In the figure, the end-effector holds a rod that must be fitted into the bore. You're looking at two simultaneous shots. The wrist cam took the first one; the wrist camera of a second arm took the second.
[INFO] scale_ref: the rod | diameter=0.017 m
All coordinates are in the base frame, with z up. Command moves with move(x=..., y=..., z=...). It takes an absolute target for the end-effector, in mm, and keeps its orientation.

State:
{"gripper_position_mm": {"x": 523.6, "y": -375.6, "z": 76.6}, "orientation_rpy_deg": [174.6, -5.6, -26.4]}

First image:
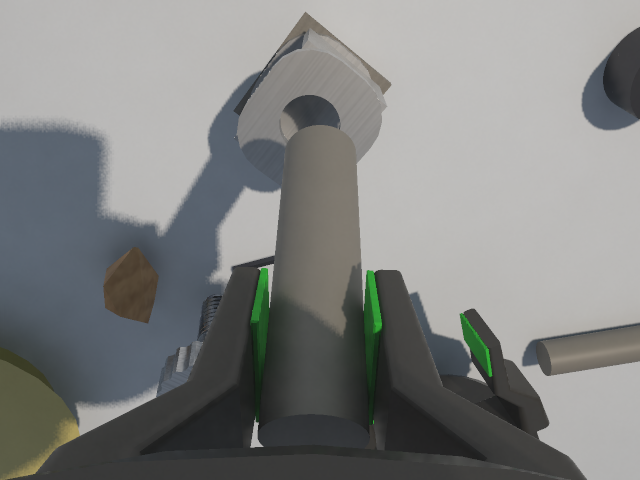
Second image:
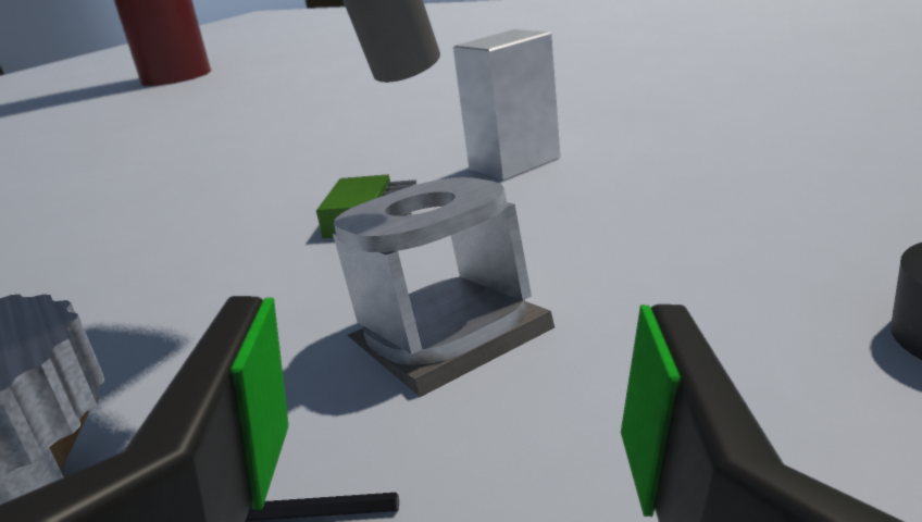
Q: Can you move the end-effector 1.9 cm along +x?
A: move(x=542.6, y=-375.6, z=76.6)
